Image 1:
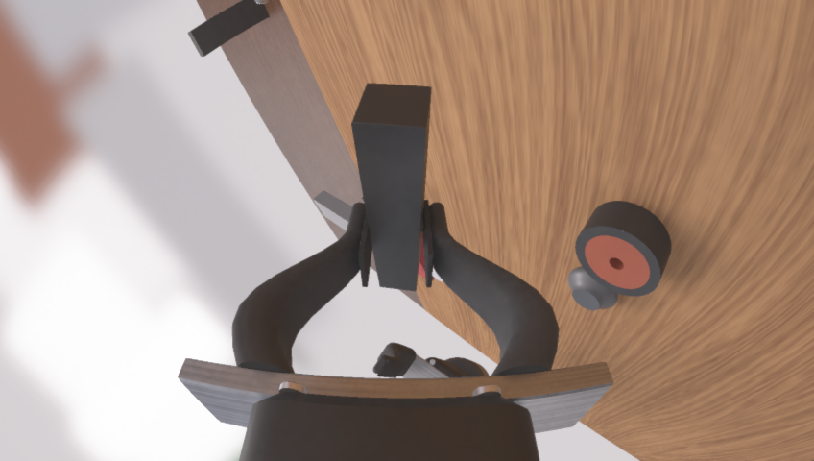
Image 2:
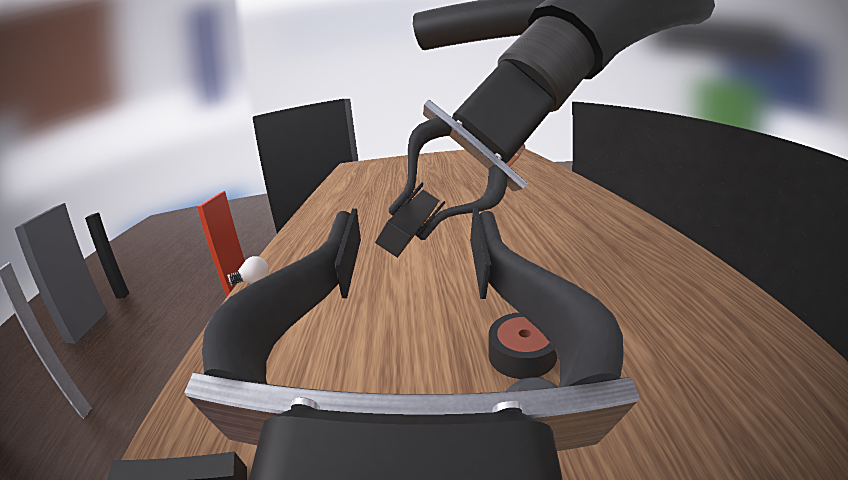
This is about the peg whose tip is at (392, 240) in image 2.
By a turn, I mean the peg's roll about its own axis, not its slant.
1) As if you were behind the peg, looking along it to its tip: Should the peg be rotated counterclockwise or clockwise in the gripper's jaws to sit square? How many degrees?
7° counterclockwise

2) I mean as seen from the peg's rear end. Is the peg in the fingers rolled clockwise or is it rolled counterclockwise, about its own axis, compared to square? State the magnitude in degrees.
7° clockwise

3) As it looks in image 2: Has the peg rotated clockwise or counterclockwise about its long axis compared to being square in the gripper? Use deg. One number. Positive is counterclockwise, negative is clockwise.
7

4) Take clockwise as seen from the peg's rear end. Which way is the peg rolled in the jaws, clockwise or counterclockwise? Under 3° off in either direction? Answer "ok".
Clockwise
